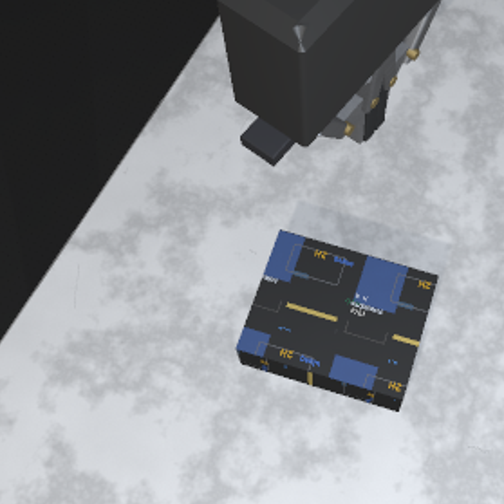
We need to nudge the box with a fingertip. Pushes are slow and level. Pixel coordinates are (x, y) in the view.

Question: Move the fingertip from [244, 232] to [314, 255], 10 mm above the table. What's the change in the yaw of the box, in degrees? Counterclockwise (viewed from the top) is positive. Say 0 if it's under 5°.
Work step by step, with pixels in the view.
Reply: In the view, it goes mostly right.
The center of mass is at [338, 320].
The push's line passes above the center of mass.
Pushing right, above the center of mass, turns it clockwise.
Answer: -19
